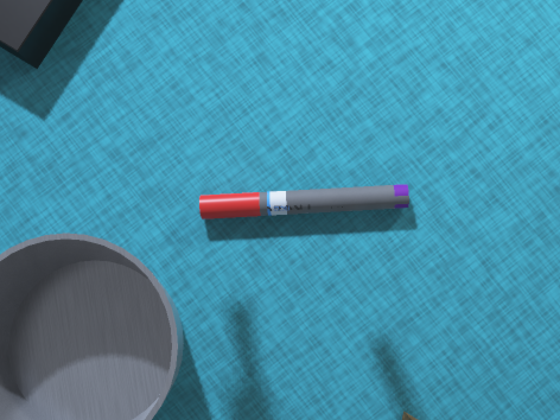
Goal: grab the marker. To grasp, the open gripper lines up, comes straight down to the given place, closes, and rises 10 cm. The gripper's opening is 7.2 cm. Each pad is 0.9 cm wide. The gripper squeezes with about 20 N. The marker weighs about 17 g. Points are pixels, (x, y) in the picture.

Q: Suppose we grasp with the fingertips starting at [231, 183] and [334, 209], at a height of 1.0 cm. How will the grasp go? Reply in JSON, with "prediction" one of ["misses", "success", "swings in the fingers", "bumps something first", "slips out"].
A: {"prediction": "bumps something first"}
